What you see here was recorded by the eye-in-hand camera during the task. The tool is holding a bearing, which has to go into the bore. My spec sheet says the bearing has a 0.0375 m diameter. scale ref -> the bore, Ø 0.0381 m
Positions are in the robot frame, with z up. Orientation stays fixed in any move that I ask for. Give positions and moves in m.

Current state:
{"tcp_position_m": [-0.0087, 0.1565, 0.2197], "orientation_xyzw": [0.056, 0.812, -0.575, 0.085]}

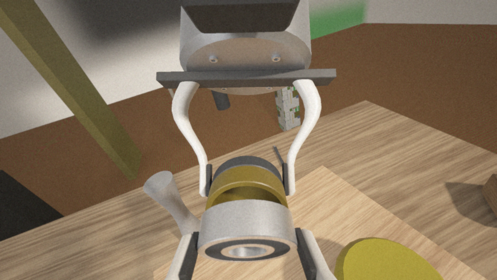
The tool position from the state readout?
[-0.0087, 0.1565, 0.2197]
